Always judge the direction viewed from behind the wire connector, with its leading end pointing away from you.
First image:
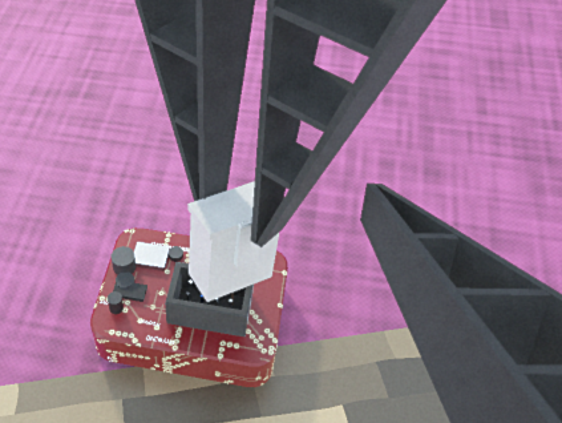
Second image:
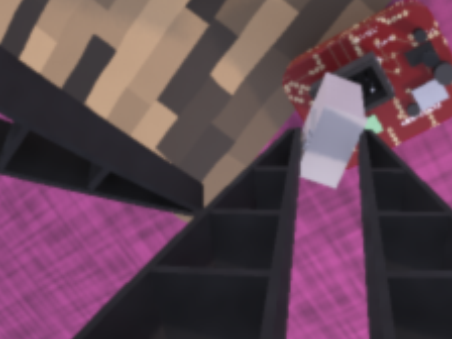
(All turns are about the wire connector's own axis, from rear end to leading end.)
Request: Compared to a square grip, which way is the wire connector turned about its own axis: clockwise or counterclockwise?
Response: clockwise
